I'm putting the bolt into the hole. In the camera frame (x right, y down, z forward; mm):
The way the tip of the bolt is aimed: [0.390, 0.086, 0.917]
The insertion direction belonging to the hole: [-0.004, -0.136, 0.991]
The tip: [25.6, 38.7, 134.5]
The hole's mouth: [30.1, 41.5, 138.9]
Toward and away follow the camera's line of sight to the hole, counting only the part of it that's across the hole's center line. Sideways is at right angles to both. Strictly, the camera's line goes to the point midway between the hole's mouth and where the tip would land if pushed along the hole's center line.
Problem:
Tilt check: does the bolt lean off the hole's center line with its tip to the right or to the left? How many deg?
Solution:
Right, 15.2 degrees
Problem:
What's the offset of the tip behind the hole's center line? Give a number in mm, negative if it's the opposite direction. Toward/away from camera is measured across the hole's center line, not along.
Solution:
-5.0
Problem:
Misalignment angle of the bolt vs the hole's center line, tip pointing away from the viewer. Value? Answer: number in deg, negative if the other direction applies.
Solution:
22.0
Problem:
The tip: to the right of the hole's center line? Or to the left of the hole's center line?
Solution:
Left
